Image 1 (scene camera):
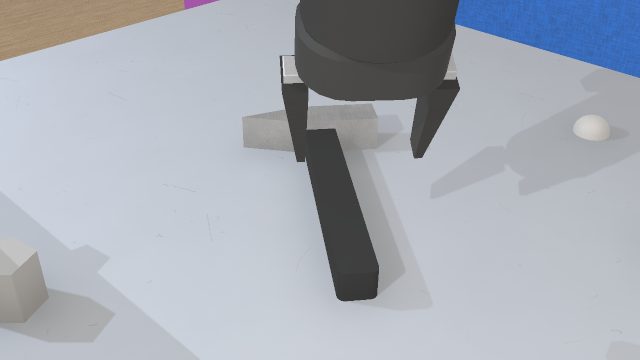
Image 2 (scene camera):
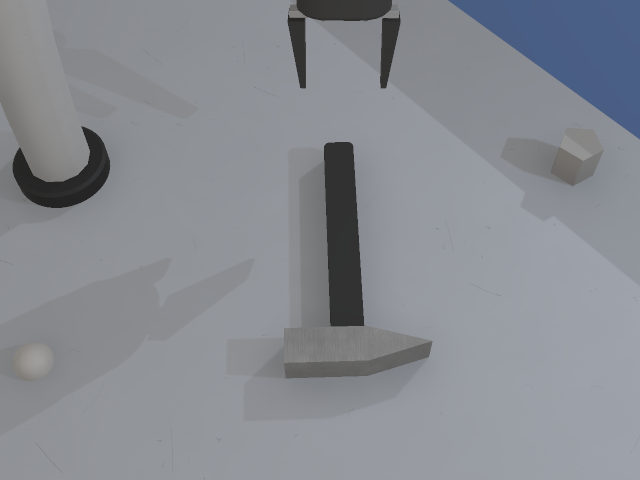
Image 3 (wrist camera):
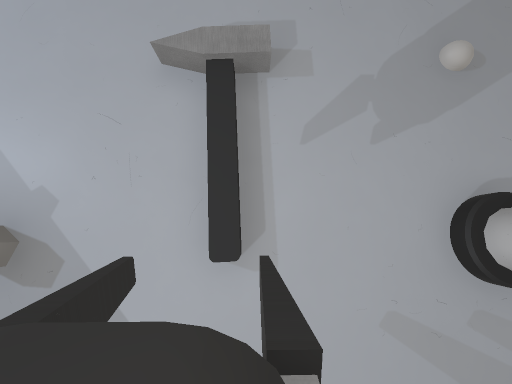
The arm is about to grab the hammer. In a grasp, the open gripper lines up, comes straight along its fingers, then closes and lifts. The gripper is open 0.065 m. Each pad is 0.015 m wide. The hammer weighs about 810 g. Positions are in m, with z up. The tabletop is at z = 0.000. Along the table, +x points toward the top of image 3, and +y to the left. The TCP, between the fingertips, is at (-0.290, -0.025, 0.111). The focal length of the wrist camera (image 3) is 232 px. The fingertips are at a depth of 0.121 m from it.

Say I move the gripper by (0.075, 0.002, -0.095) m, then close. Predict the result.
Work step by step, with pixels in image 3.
Open fingertips: (188, 173) and (255, 173)
Their height above the table: 0.016 m
Way in: clear.
The fingers overlap it by 0.011 m from their tips.
Width at the pads: 0.028 m
Once gripped, the pads press on it head-on.
Weight: about 810 g
Center of mass: (224, 61)
That's more twist than the pads can resist.
Answer: It swings in the fingers, since they grip too far from its center of mass.
